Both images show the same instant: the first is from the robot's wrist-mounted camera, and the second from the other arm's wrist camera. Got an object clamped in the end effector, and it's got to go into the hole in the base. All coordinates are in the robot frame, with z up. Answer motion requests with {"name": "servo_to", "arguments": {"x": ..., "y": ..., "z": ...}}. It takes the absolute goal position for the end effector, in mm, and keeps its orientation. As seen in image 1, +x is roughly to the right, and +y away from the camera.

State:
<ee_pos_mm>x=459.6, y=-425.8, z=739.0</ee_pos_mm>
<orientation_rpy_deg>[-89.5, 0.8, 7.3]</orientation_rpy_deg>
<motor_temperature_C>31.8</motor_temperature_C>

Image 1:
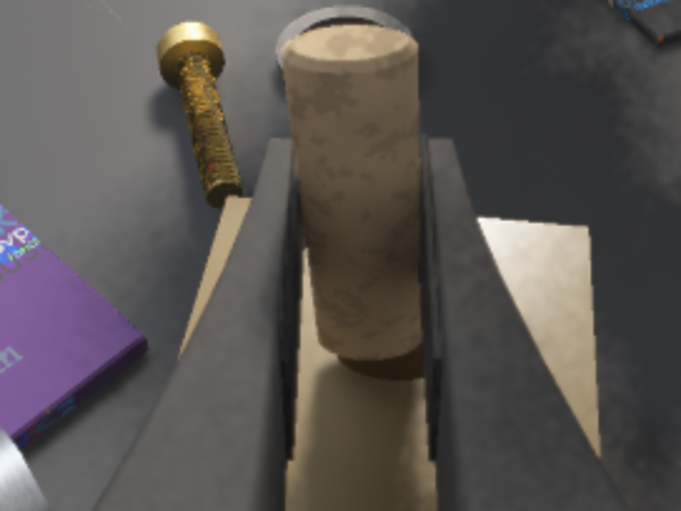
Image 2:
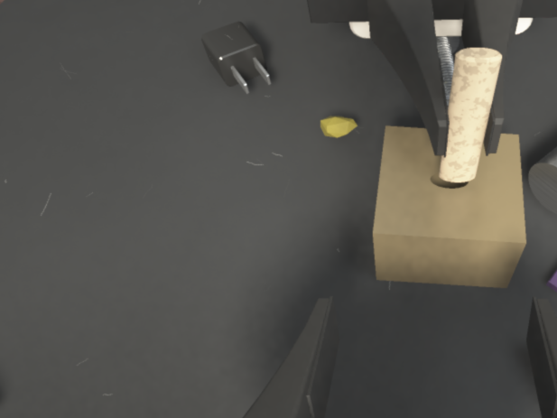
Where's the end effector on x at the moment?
459.6 mm
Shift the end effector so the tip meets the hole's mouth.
{"name": "servo_to", "arguments": {"x": 462.4, "y": -426.0, "z": 736.3}}
